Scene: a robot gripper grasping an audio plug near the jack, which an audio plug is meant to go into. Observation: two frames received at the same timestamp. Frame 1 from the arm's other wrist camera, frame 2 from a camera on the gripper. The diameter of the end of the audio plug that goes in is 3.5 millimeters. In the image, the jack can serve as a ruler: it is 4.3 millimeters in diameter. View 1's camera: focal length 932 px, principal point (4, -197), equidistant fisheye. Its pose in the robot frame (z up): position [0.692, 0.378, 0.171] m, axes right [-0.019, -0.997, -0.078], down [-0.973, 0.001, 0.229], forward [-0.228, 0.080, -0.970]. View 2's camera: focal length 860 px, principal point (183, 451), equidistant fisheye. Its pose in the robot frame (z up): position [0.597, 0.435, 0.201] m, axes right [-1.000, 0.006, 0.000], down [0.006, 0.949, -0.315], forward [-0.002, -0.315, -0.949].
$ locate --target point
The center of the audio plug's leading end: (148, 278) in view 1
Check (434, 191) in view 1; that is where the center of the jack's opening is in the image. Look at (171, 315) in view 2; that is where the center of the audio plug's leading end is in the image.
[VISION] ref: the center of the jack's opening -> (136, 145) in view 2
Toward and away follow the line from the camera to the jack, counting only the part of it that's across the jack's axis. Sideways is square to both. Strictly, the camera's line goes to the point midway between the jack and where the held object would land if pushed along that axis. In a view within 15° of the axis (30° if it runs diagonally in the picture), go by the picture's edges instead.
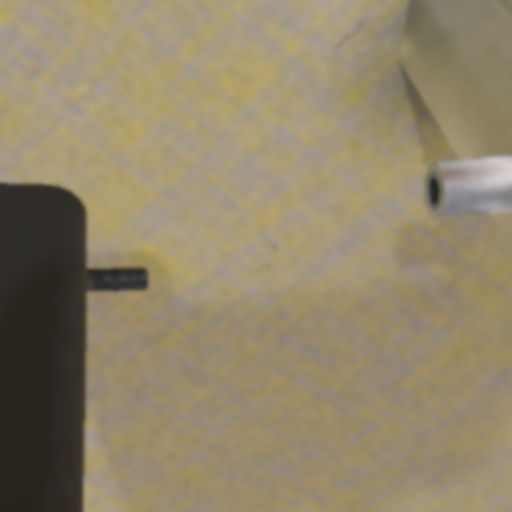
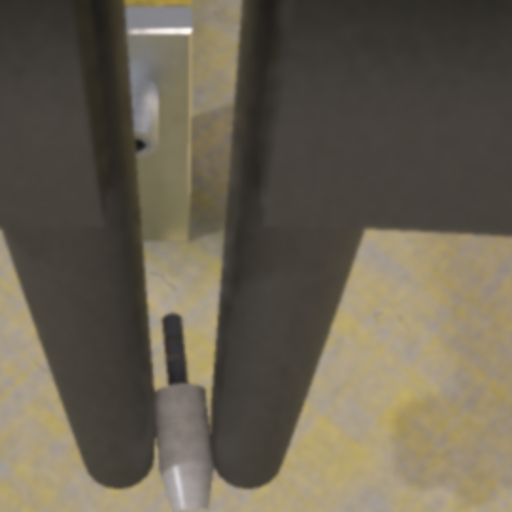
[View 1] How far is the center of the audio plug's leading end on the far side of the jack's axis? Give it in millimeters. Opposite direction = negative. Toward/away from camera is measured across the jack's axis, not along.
-1.1
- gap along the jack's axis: 43.8 mm
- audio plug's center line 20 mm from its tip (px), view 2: (182, 427)

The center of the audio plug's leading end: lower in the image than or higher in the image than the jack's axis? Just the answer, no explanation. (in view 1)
lower
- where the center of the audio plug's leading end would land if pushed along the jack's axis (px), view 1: (438, 261)
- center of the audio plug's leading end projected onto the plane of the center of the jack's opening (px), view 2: (173, 120)
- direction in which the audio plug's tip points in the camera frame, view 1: [0.98, -0.07, -0.17]
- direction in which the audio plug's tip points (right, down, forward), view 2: [-0.09, -0.96, 0.25]
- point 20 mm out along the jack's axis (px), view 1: (308, 200)
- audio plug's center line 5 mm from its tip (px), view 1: (113, 279)
